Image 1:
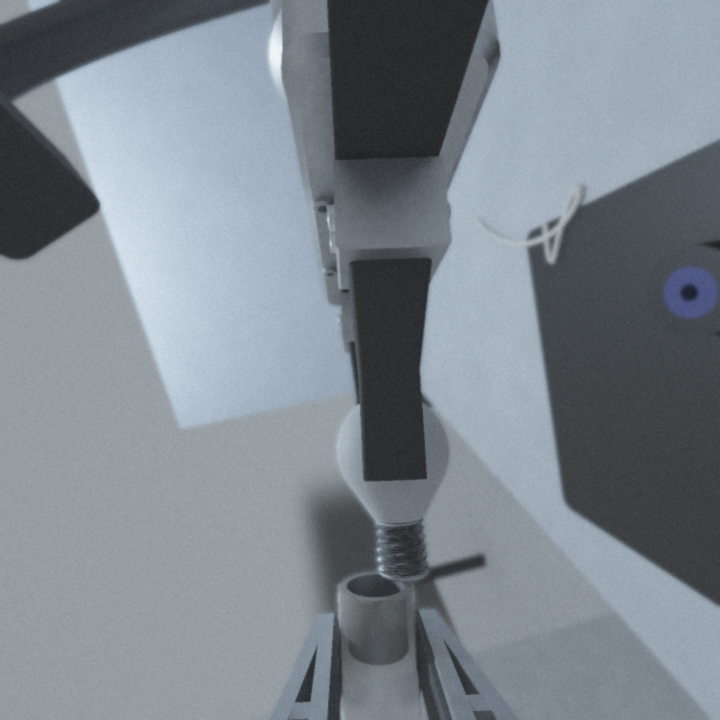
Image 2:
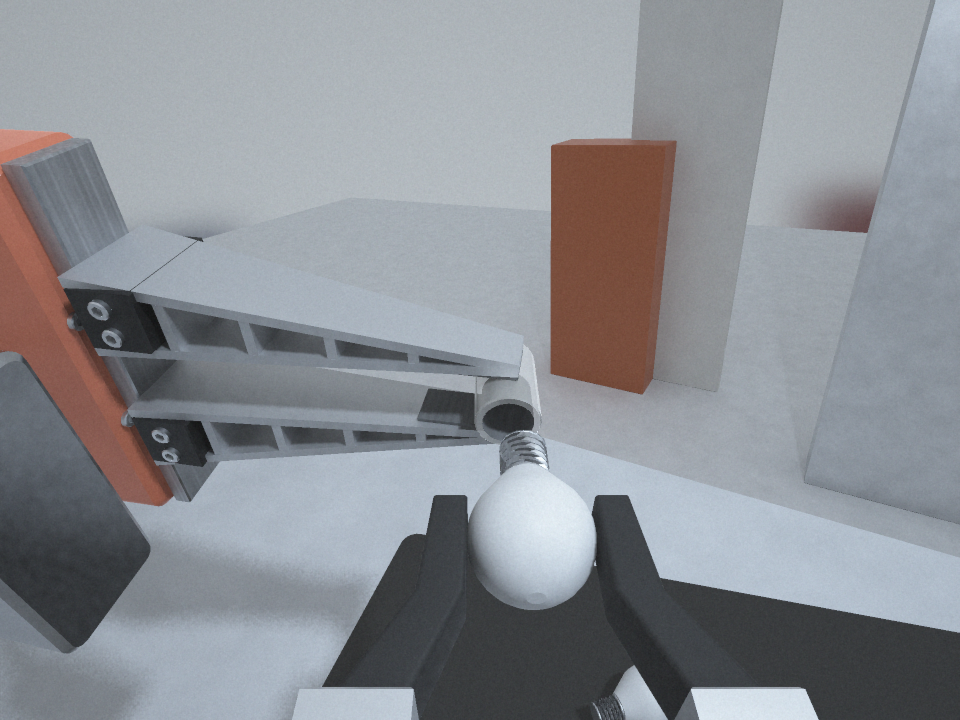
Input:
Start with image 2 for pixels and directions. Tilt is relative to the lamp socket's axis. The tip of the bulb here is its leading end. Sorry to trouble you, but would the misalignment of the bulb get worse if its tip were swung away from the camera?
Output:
Yes
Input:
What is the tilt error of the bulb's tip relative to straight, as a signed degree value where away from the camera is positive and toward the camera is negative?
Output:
+2°
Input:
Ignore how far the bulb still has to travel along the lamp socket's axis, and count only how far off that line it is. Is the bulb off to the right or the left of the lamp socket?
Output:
It's off to the right.
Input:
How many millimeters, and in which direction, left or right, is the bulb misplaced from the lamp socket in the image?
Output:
3 mm, right
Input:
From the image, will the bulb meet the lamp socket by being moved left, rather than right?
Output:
Yes
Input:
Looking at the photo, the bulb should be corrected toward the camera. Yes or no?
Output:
Yes
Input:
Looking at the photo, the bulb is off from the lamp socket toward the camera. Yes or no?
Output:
No
